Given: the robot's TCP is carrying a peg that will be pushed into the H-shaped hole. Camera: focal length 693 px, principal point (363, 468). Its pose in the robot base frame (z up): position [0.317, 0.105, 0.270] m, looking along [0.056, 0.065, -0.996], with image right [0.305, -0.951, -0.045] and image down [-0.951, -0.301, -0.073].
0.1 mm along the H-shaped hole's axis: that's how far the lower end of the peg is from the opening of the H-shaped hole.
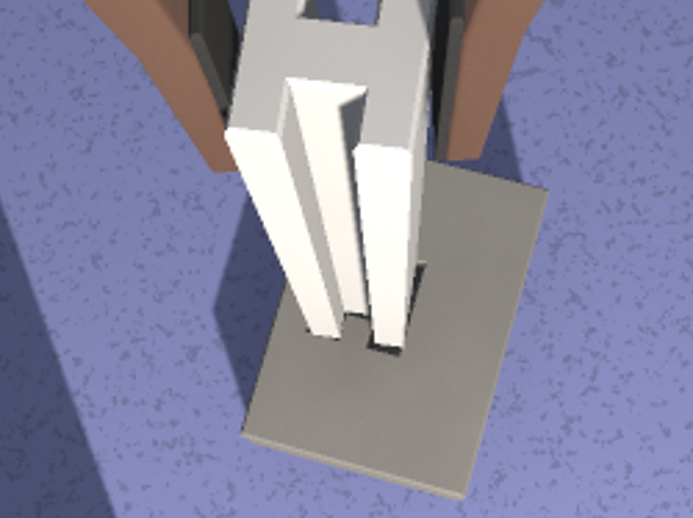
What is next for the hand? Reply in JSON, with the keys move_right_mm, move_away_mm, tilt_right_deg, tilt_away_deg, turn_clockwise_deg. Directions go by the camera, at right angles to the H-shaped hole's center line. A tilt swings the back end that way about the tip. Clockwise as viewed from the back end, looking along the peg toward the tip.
{"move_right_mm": 0.1, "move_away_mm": 0.2, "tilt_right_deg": 0, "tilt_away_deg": 0, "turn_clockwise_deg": 7}
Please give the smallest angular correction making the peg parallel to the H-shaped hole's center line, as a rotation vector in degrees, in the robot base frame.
[0, 0, 0]
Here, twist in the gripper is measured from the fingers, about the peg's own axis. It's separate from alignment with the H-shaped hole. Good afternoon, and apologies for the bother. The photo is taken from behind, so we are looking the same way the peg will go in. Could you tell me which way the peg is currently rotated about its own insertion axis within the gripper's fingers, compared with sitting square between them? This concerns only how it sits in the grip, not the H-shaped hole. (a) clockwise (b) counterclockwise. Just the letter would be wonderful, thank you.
a
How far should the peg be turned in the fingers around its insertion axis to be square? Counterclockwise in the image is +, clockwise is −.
11°
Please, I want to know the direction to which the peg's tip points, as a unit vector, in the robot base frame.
[0.00, 0.00, -1.00]
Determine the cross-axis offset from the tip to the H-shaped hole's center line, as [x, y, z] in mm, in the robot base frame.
[0.2, 0.0, 0.0]
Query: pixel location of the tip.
(364, 297)
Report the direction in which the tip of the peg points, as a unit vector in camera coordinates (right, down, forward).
[0.05, 0.07, 1.00]
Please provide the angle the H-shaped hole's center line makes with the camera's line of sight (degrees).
18
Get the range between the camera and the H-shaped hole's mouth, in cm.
21.5 cm
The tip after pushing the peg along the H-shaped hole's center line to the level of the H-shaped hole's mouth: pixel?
(364, 297)
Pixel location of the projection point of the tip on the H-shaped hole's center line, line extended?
(364, 296)
